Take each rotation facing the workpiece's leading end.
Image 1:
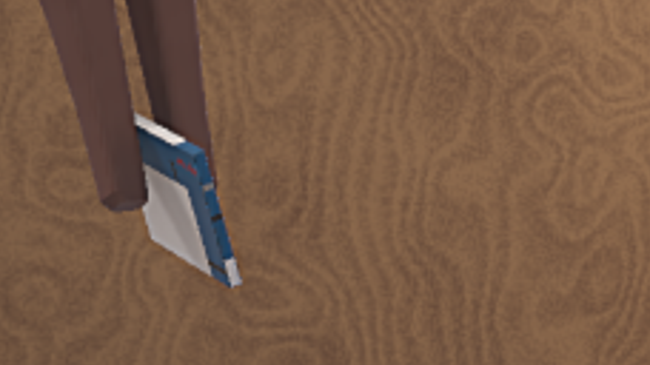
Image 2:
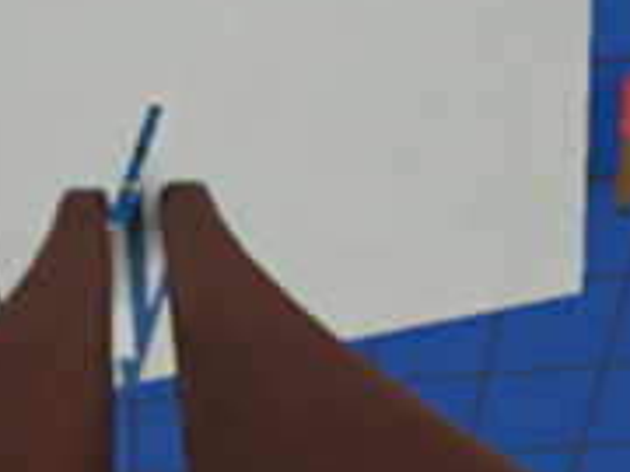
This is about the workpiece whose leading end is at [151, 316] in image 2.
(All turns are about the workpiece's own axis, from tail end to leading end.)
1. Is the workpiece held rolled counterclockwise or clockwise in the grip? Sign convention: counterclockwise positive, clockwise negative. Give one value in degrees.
16.9

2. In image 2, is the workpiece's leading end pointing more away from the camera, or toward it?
away

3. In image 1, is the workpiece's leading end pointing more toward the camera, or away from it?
toward
